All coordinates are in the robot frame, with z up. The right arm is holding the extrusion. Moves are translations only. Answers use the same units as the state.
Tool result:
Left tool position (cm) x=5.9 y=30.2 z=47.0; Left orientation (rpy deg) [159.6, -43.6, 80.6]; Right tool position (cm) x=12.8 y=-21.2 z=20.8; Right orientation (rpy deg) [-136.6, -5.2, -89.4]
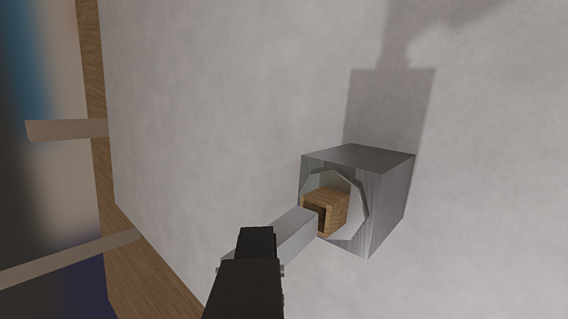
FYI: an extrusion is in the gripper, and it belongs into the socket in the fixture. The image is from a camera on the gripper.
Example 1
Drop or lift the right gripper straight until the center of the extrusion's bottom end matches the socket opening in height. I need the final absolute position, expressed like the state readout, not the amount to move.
x=12.8 y=-21.2 z=19.8
